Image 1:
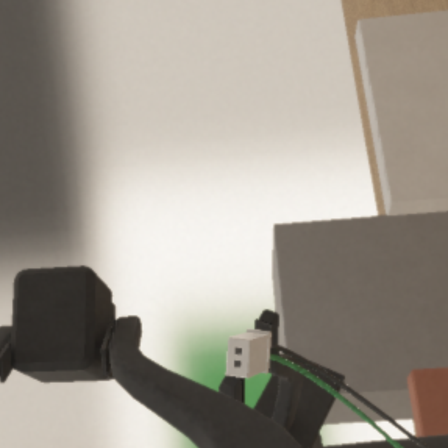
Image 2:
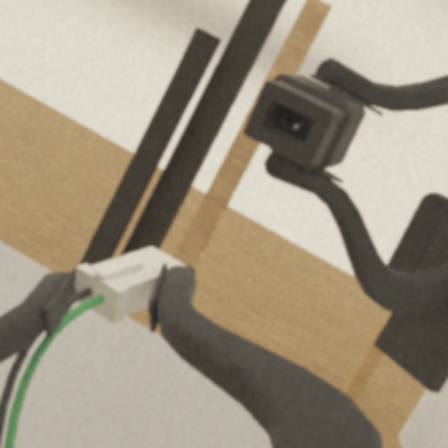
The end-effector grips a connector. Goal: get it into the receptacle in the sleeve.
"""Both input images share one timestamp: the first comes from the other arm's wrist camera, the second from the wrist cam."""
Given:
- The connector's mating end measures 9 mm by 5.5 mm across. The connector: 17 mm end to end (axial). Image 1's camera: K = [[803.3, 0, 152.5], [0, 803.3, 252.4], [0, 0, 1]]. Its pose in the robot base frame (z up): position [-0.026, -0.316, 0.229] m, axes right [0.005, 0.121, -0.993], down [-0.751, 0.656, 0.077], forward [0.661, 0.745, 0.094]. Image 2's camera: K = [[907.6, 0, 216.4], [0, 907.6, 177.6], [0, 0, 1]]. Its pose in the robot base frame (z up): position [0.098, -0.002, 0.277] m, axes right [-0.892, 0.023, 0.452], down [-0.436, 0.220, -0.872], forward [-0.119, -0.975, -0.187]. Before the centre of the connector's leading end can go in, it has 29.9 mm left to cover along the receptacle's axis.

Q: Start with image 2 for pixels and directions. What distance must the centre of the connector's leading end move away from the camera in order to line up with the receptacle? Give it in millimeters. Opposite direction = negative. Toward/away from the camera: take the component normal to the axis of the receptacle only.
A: -20
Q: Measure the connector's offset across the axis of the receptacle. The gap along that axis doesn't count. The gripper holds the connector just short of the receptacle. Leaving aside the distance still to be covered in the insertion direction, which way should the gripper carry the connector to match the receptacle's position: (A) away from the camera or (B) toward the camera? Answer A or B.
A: B
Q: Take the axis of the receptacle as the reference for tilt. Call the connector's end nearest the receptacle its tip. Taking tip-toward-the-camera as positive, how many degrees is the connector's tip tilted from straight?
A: 20 degrees
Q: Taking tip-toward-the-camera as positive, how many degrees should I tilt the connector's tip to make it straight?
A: -20 degrees
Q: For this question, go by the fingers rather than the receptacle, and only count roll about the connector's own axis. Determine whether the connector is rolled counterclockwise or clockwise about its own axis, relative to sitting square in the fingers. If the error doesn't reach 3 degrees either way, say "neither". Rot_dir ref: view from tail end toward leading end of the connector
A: Clockwise
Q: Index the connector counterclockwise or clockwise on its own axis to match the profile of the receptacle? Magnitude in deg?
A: 10 degrees clockwise
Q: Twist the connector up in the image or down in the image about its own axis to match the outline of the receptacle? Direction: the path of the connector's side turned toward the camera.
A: Down
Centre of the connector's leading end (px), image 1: [237, 357]
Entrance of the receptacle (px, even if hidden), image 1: [86, 342]
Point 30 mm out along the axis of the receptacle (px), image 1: [119, 366]
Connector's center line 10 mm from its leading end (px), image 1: [250, 353]
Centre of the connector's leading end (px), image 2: [168, 269]
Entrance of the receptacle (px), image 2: [287, 123]
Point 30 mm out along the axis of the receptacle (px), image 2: [235, 129]
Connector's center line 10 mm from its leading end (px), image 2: [128, 283]
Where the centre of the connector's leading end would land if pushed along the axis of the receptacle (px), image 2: [228, 243]
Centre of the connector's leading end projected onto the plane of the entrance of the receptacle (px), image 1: [225, 331]
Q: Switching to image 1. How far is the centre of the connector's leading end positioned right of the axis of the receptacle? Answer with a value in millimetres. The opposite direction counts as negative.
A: 28
